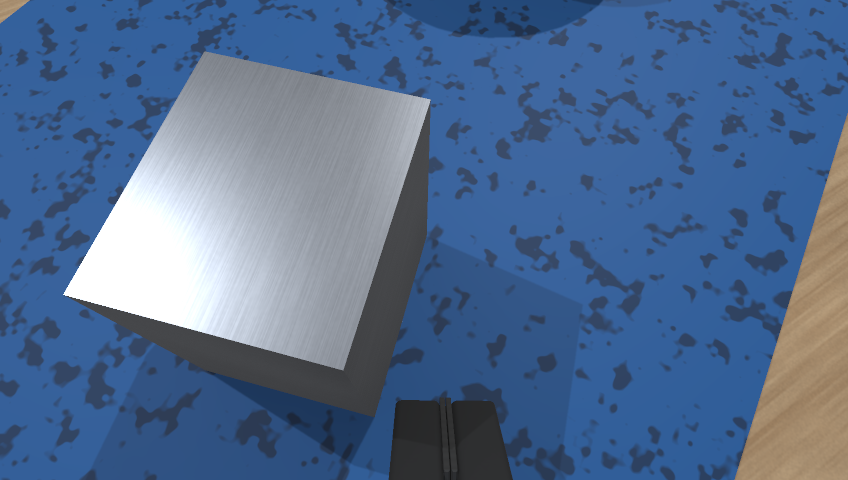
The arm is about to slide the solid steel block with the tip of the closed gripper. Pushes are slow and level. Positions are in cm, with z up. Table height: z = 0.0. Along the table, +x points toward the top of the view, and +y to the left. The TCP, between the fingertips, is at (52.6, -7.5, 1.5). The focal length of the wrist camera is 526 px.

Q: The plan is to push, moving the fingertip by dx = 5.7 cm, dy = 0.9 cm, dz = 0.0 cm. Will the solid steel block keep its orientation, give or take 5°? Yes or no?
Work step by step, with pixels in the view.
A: The push goes from (444, 439) to (408, 214).
In the view, it goes mostly up.
The center of mass is at (299, 256). Projected to the push's height, it's at (312, 280).
The push's line passes right of the center of mass.
Pushing up, right of the center of mass, turns it counterclockwise.
Answer: No
